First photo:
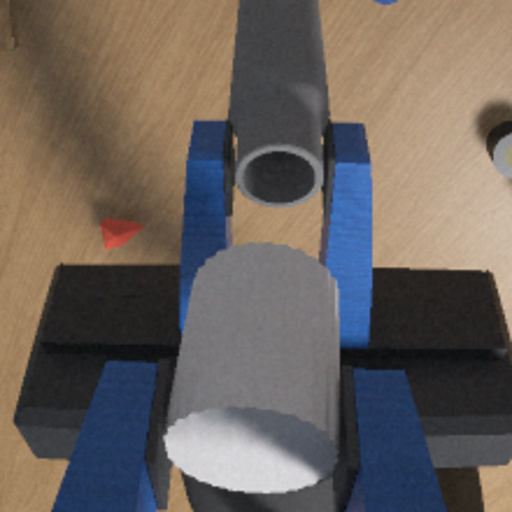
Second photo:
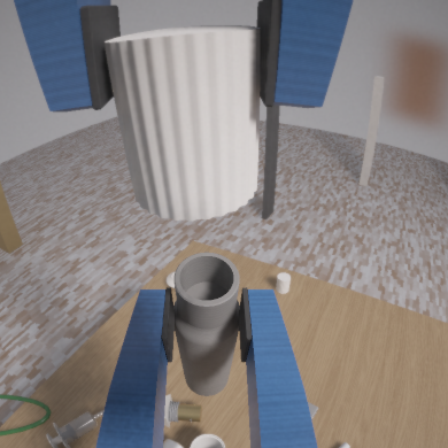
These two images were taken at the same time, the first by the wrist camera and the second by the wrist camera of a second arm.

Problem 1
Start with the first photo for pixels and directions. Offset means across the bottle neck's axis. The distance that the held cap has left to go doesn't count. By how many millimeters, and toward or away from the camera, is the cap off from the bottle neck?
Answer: 1.6 mm toward the camera.
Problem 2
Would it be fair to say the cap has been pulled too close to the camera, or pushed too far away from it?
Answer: pulled
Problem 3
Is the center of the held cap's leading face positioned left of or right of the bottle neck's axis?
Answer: Left
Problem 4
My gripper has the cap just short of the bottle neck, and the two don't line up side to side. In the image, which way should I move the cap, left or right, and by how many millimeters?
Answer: Right, 2.1 mm
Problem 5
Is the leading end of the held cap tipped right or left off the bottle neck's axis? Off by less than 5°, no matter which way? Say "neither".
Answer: neither
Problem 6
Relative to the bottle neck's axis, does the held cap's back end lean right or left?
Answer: Left
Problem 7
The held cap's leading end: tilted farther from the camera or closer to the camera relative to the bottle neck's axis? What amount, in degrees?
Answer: 7.3° farther
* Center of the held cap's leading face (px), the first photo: (265, 296)
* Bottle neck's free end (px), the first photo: (279, 178)
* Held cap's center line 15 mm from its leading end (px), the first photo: (258, 373)
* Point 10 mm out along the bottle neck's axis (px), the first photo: (279, 217)
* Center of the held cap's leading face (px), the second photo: (195, 183)
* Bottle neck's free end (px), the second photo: (206, 277)
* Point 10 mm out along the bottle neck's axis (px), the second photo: (206, 251)
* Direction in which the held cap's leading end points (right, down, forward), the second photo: [0.05, 0.67, 0.74]
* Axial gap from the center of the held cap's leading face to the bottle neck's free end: 28.4 mm
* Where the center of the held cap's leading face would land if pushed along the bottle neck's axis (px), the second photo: (198, 271)
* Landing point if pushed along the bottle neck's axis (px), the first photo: (267, 172)
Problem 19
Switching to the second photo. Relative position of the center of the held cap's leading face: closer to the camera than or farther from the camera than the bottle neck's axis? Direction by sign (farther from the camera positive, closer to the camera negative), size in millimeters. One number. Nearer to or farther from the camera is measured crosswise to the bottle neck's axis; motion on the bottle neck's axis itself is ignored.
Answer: 1.6
